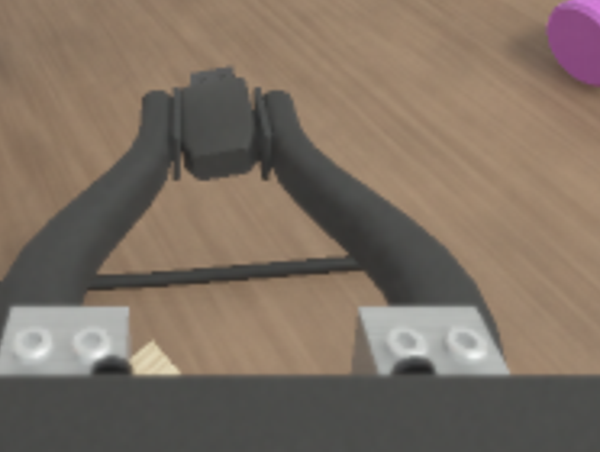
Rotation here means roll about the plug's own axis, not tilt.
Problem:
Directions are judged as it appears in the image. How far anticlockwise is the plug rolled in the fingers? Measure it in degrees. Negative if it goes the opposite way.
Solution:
11

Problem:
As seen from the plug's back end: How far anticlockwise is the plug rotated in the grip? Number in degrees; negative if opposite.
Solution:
11
